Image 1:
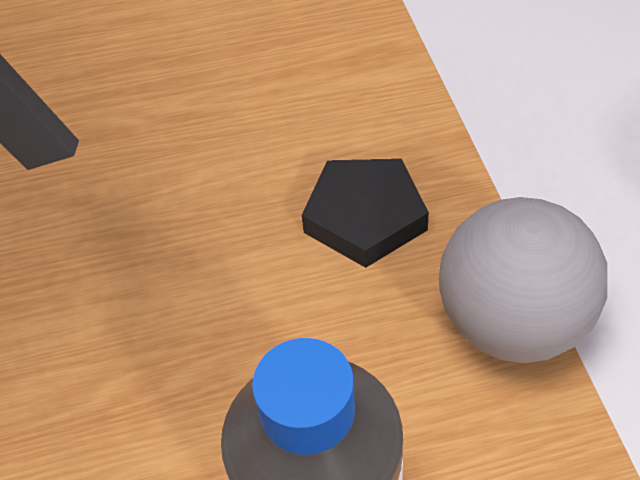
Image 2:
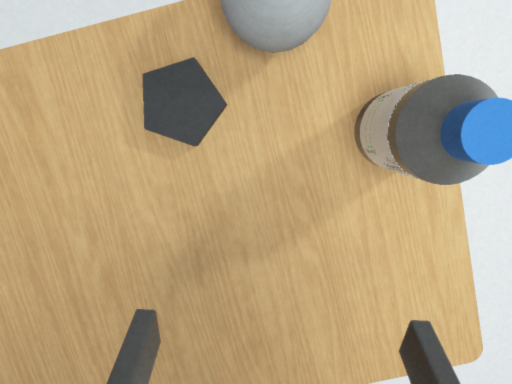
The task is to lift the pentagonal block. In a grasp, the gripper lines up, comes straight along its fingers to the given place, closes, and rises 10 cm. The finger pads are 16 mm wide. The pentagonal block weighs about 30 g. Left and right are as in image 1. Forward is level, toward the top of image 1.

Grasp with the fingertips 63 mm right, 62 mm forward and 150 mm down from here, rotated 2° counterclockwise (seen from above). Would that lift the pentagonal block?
Yes
